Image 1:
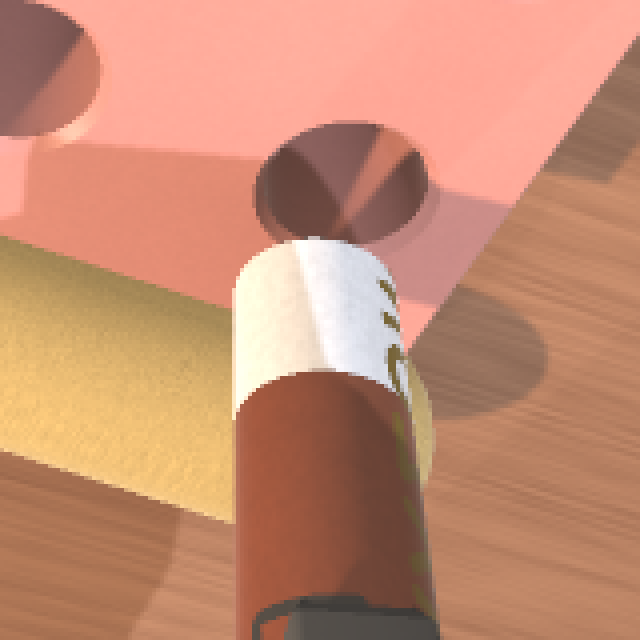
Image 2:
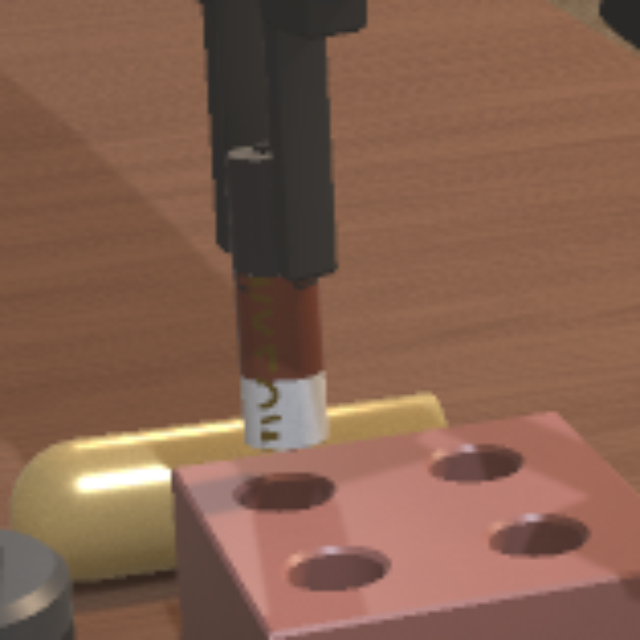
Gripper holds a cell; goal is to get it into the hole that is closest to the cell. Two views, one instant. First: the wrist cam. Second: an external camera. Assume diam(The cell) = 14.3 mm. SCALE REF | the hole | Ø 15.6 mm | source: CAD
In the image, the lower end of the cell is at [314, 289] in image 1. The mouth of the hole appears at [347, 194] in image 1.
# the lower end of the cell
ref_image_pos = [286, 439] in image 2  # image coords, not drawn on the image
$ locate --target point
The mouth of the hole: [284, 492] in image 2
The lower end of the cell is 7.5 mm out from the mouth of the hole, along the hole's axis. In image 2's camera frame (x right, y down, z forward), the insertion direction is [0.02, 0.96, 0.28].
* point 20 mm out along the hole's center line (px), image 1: [380, 393]
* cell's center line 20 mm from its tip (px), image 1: [330, 532]
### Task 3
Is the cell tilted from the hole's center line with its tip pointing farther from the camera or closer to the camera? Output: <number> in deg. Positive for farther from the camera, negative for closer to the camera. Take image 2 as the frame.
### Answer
-5
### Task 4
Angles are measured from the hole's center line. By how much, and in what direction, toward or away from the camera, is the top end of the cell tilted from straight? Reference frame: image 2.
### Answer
5° away from the camera
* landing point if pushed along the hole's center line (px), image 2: [289, 480]
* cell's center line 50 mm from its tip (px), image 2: [267, 151]
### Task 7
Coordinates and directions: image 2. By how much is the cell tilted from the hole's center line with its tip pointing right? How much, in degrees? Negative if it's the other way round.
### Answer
1
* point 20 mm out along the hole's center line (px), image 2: [278, 380]
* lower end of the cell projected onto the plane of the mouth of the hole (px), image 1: [306, 222]
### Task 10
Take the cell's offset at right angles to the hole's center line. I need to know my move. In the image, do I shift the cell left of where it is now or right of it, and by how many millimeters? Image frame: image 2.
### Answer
Left of it, 0.9 mm
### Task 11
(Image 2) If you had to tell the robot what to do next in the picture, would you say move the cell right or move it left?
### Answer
I'd say move it left.
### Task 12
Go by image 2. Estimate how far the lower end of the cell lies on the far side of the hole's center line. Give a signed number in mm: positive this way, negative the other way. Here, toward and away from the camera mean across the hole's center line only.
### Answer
5.0
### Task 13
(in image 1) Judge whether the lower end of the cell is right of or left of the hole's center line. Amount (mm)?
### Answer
left, 4.2 mm
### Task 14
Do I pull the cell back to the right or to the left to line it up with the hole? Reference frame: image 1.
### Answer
right
